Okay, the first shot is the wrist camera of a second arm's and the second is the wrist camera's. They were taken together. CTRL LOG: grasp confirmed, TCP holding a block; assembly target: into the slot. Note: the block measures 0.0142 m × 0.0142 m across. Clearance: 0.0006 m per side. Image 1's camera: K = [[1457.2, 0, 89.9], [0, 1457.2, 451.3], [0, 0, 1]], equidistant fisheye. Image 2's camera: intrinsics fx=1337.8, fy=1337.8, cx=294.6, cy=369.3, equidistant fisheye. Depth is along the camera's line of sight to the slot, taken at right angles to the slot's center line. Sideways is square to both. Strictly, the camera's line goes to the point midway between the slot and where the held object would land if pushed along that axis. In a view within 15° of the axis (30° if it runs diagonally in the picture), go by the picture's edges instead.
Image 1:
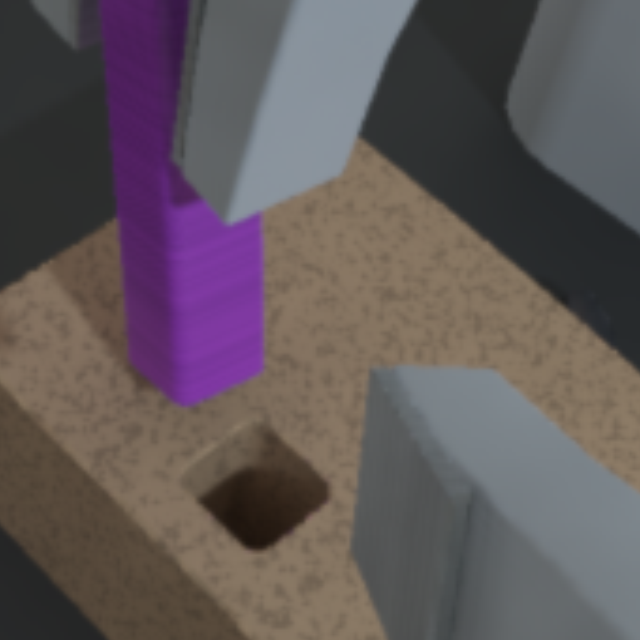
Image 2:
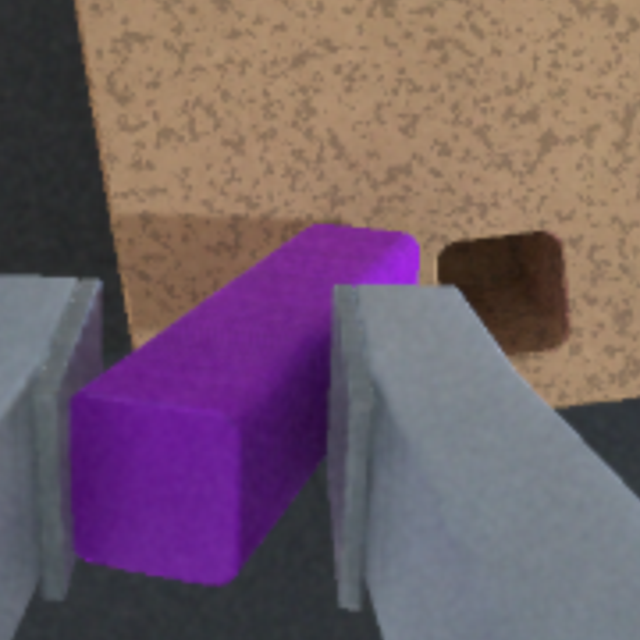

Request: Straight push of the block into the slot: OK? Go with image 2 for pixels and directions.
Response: No. Tilt the block's back end 15° right and 9° away from the camera, pivoting on its leading end. Roll it 9° counterclockwise, as seen from its back end. Shift the block 16 mm right and 9 mm away from the camera. Then slide it straight in.
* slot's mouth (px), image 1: x=257, y=483
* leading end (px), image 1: x=195, y=364
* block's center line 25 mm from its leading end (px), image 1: x=188, y=205
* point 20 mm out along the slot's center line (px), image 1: x=281, y=398
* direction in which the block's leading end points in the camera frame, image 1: [0.08, 0.74, 0.67]
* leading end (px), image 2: x=358, y=285
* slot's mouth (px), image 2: x=503, y=298
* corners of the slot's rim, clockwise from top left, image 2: x=434, y=244, x=561, y=229, x=568, y=349, x=446, y=364
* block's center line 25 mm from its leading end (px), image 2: x=297, y=345
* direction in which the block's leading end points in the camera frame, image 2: [0.29, -0.30, 0.91]
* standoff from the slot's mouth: 3 mm
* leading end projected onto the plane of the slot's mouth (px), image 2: x=356, y=277
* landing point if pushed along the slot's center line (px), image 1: x=193, y=378
